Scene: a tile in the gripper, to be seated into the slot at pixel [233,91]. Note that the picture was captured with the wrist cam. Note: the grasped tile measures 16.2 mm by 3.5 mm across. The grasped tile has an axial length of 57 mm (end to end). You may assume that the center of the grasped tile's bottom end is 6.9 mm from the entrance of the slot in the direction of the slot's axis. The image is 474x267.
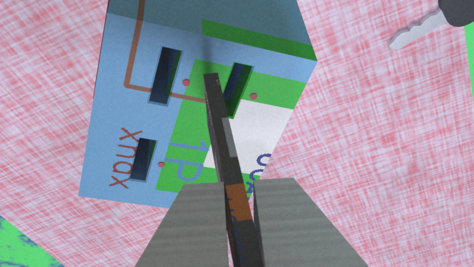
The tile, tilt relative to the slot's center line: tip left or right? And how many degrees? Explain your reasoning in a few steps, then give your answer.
Tip at (212, 99)
30 mm back along its center line: (230, 186)
If it were straight, that would be at (218, 190)
The difference has a component of 12.3 px right
At about 4.85 px/mm, that's 12.3 / 4.85 = 2.5 mm
Its back end leans asin(2.5 / 30) = 5° that way, so its tip points left
Answer: 5 deg left
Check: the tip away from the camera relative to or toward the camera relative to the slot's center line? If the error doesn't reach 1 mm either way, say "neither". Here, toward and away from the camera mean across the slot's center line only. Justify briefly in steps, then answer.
Tip at (212, 99), slot at (233, 91)
Gap along the axis ≈ 6.9 mm
Pushed straight in, it lands at (211, 83)
Its miss has a component of 10.6 px toward the camera
Scale that way ≈ 3.03 px/mm
Offset = 10.6 / 3.03 = 3.5 mm
Answer: toward
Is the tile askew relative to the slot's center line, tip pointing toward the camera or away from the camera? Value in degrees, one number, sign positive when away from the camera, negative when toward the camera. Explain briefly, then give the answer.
If it were straight, the tile would be seen about 39° from end-on
It's seen about 37° from end-on
Its back end leans 39 - 37 = 2° toward the camera, so its tip points away from the camera
Answer: 2
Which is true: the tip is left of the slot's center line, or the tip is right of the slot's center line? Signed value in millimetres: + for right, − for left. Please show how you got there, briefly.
Tip at (212, 99), slot at (233, 91)
Gap along the axis ≈ 6.9 mm
Pushed straight in, it lands at (211, 83)
Its miss has a component of 21.4 px left
Scale that way ≈ 3.79 px/mm
Offset = 21.4 / 3.79 = 5.6 mm
Answer: -5.6
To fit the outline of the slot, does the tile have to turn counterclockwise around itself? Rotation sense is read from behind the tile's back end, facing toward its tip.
no
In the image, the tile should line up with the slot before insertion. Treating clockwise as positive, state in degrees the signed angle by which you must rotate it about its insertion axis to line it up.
+19°
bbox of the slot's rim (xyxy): [215, 63, 252, 117]
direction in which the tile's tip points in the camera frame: [-0.16, -0.64, 0.75]
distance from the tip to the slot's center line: 6.6 mm
